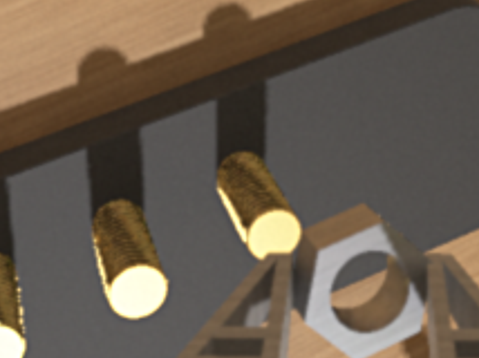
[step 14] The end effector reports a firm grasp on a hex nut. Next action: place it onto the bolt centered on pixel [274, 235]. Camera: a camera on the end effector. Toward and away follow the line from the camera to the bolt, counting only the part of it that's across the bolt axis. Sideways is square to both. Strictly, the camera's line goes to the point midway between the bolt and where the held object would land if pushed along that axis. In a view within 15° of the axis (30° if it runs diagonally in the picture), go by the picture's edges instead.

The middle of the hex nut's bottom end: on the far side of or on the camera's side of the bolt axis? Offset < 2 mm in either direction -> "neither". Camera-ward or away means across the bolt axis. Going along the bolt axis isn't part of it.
Camera's side

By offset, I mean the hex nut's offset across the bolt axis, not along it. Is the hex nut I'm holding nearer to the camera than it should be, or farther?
It's nearer than it should be.

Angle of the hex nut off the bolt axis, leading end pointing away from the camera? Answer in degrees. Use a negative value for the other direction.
9.5

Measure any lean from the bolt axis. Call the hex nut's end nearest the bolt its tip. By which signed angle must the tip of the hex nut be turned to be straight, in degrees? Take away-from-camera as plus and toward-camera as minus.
-9.5°

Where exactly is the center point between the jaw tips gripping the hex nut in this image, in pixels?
(359,269)

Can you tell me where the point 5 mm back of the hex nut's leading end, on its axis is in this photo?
(361,282)

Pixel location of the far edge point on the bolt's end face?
(286,255)

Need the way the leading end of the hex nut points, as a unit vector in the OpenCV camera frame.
[-0.31, -0.07, 0.95]

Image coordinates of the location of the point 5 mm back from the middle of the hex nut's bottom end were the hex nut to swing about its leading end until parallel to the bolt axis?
(362,288)

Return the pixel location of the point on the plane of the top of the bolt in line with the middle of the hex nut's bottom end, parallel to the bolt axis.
(274,150)
